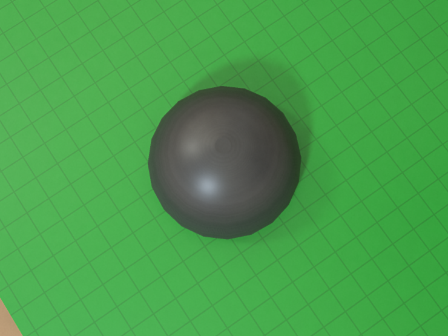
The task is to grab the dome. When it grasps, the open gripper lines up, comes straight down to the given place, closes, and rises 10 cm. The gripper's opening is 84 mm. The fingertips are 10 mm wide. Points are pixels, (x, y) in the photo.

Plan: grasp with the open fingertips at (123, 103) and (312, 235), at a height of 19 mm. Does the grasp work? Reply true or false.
false
